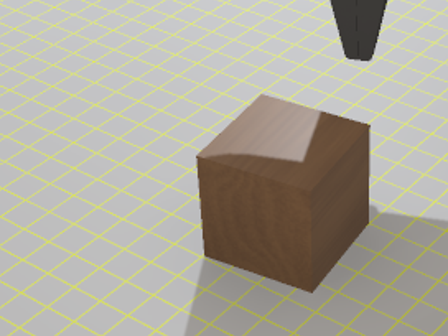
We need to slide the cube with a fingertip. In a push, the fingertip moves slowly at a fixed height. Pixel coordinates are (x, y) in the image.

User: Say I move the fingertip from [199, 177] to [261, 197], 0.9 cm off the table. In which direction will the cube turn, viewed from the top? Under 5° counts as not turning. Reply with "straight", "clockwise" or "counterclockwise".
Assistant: clockwise
